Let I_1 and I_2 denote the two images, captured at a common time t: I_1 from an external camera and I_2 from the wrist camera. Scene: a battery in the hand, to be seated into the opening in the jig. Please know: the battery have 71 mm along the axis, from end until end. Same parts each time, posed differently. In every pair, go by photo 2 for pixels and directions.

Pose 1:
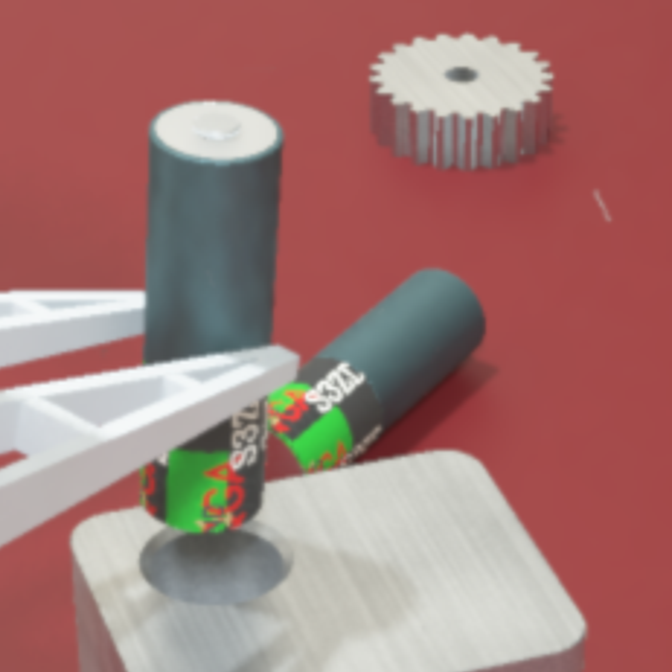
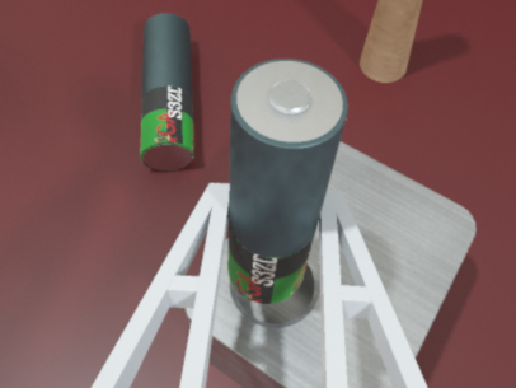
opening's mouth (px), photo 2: (275, 281)

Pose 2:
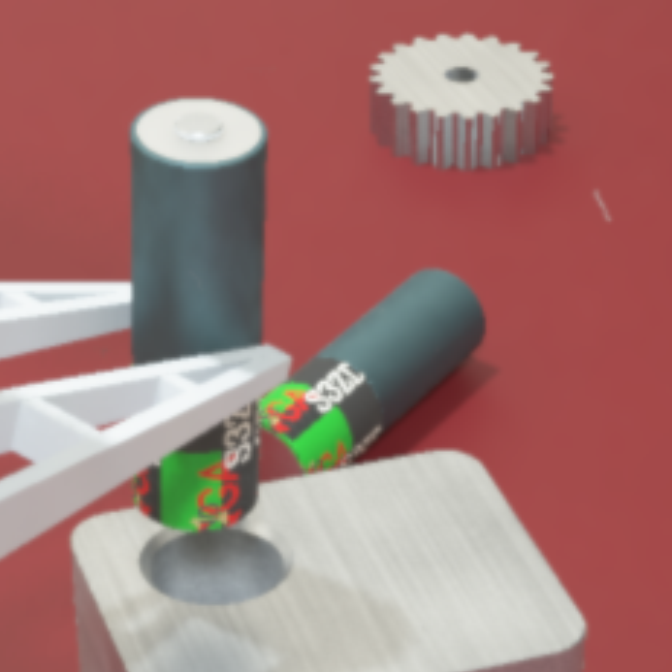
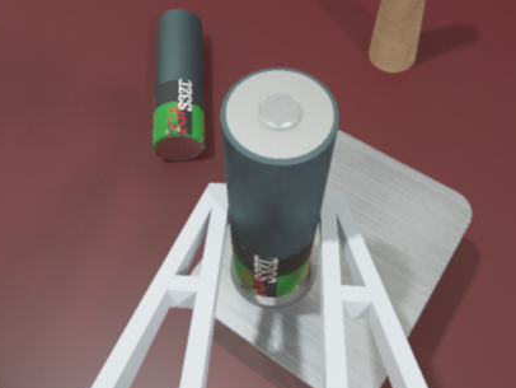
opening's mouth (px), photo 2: (273, 265)

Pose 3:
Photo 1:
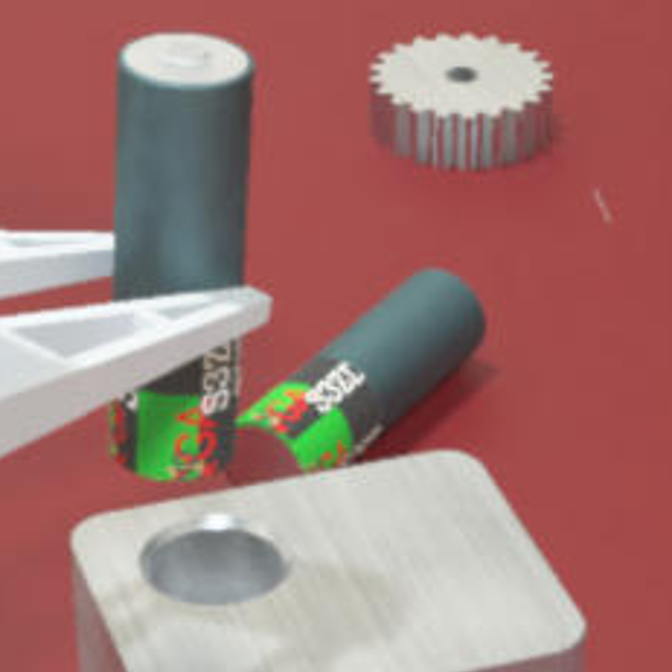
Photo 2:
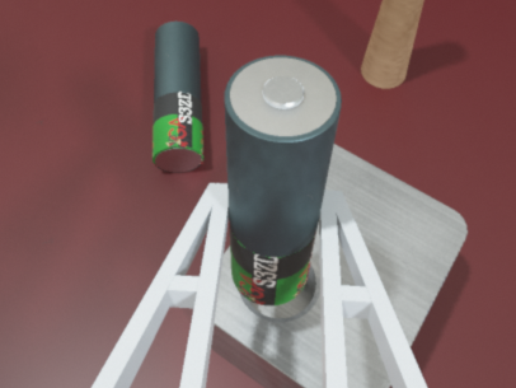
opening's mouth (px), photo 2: (279, 279)

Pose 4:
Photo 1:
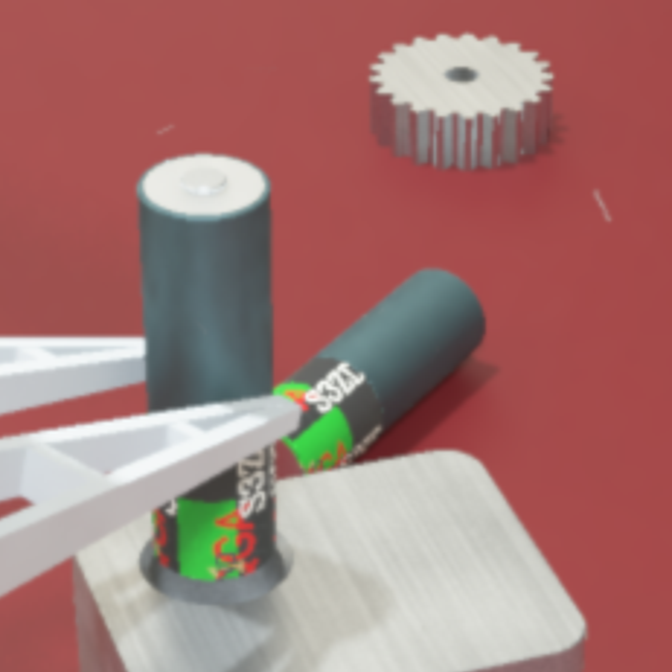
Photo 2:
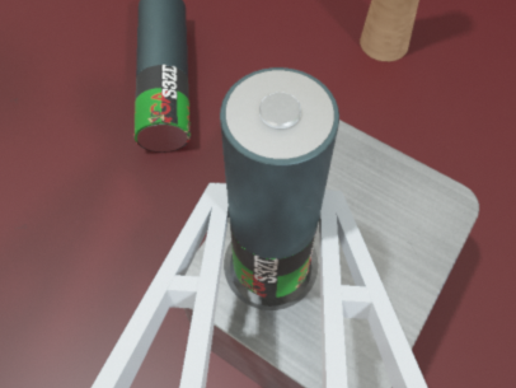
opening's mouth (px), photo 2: (270, 263)

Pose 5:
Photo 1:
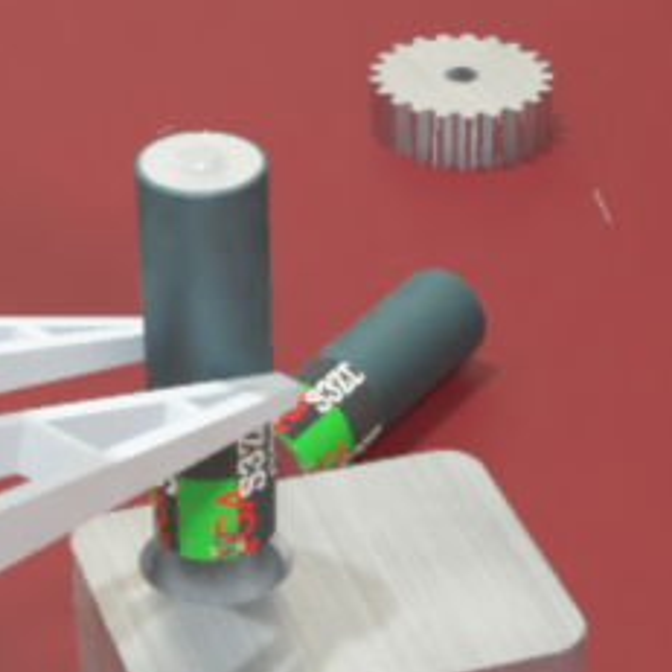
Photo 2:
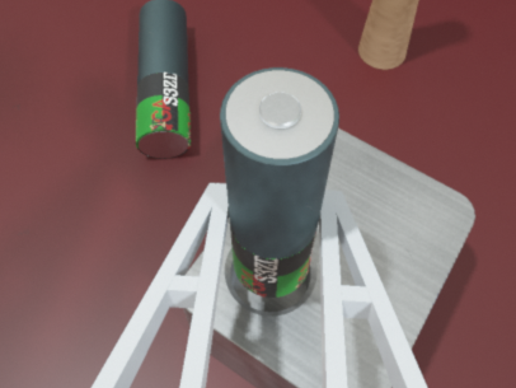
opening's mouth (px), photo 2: (270, 269)

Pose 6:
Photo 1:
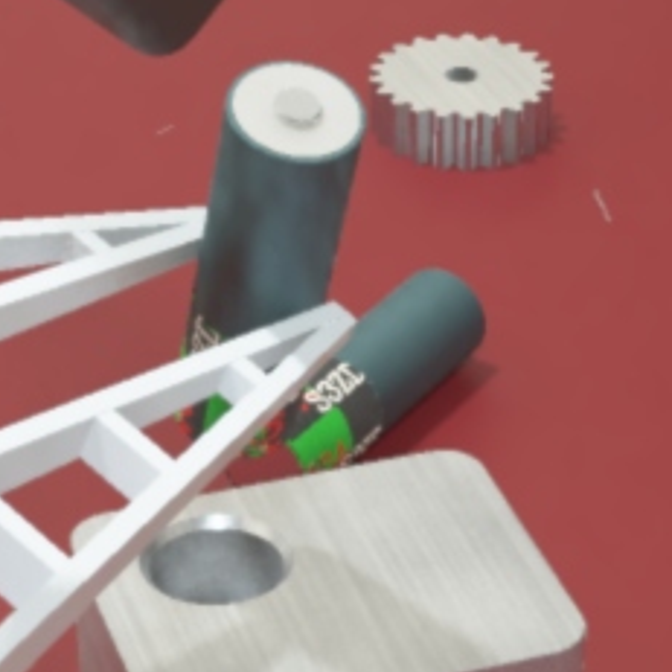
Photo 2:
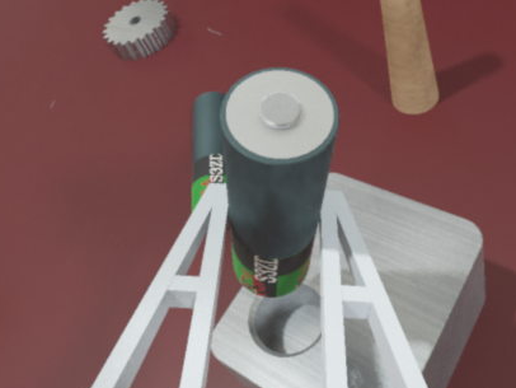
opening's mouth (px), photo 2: (288, 314)
